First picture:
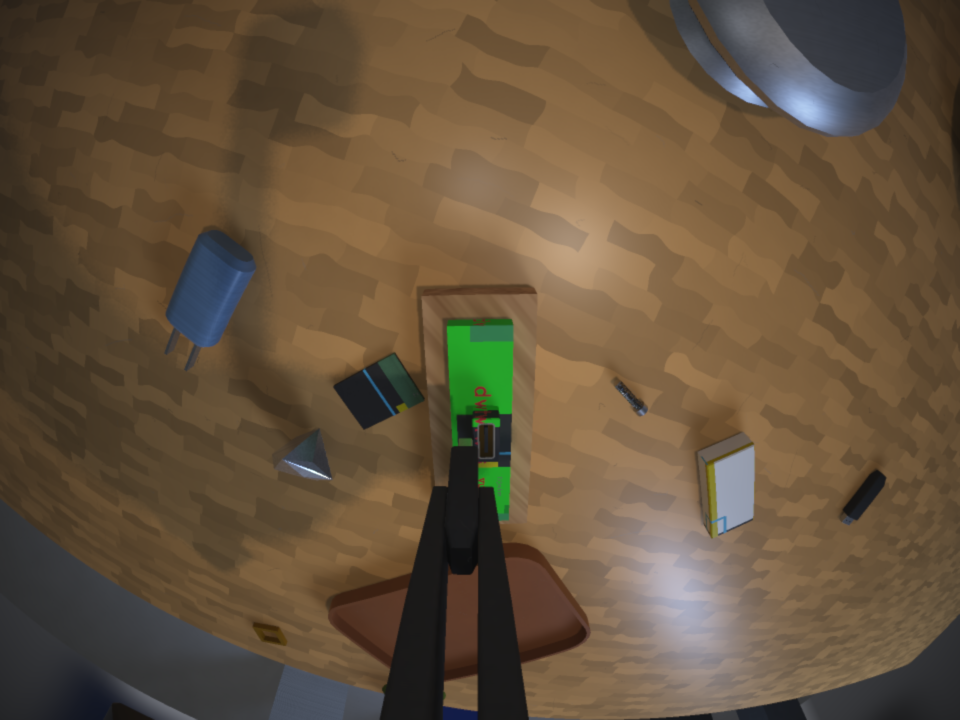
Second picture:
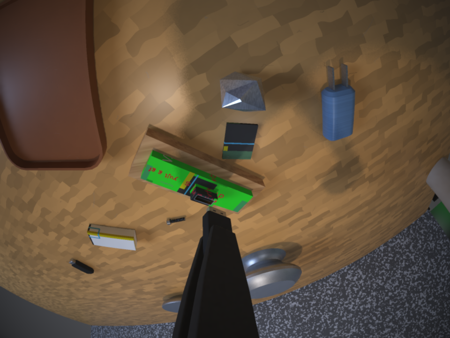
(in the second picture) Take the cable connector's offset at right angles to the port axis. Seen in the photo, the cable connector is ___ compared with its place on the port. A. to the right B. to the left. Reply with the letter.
A
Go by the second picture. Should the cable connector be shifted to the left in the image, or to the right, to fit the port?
It should be shifted to the left.
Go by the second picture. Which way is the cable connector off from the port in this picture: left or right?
right
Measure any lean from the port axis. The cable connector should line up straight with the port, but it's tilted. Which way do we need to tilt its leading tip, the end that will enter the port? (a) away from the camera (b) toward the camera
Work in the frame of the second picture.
b
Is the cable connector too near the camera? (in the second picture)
Yes
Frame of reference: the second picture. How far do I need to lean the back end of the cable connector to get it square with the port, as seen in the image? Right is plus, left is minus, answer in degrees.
3°
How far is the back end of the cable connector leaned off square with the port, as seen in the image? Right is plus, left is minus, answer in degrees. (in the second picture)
-3°
